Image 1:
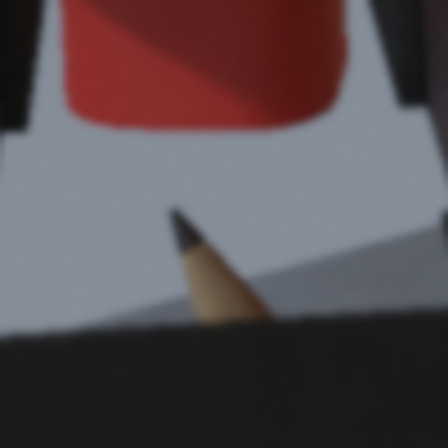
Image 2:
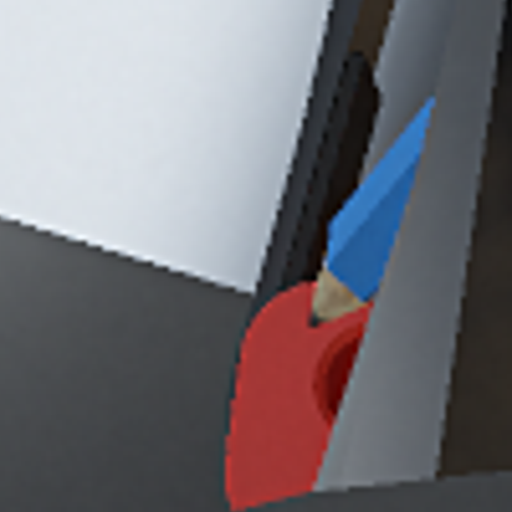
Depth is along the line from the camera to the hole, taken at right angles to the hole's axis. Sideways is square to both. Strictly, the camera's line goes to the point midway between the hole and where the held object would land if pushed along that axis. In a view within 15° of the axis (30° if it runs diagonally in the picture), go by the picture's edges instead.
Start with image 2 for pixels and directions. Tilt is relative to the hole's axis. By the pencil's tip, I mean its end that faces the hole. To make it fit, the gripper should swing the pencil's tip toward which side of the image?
Right
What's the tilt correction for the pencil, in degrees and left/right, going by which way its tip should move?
30° right
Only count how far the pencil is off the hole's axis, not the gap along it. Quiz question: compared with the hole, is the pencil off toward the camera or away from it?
Away from it
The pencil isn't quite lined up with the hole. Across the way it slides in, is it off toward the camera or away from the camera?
away
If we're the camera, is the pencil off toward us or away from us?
away from us
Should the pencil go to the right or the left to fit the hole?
It should go to the right.
